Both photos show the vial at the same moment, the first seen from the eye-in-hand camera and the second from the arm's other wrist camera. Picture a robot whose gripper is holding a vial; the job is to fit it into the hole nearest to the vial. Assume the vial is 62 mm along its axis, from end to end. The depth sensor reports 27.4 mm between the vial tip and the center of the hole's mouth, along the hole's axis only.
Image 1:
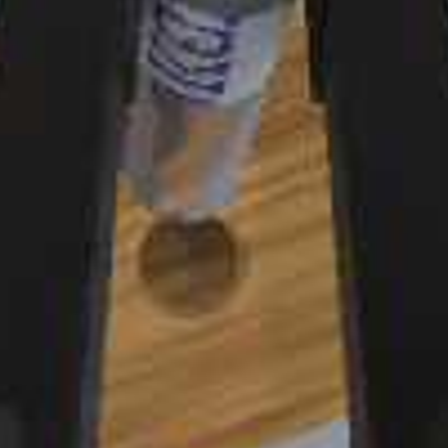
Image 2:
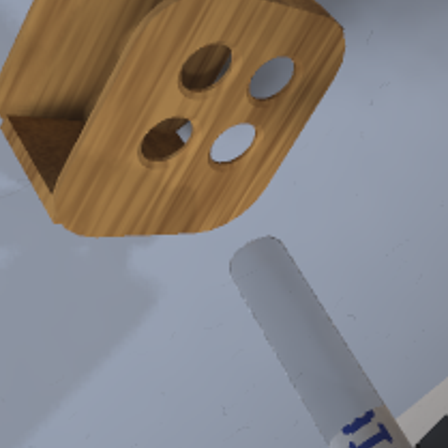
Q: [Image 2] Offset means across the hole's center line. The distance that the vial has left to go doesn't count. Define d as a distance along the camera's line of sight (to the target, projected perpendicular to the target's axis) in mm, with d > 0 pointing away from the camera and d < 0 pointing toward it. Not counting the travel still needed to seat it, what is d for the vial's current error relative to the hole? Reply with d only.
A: 1
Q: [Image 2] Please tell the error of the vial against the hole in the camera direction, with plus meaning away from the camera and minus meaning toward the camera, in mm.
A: +1 mm
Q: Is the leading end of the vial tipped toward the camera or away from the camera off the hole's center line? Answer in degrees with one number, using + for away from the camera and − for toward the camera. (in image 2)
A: -1
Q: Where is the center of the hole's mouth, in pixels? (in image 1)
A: (188, 256)
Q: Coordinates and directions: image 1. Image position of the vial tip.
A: (181, 170)
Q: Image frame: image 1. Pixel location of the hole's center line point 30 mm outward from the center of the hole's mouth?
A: (181, 170)
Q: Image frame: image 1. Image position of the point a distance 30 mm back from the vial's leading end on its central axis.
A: (207, 42)
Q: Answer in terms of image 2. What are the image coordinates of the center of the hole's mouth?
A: (170, 142)
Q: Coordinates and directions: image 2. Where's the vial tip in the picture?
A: (254, 254)
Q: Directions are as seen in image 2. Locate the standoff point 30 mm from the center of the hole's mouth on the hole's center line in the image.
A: (260, 266)
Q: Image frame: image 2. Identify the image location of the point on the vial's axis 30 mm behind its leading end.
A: (354, 421)
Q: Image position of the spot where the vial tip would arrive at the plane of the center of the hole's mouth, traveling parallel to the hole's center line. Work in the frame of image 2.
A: (173, 143)
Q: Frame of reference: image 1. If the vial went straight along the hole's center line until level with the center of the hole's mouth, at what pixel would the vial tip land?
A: (187, 249)
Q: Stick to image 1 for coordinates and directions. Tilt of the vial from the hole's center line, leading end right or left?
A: Left
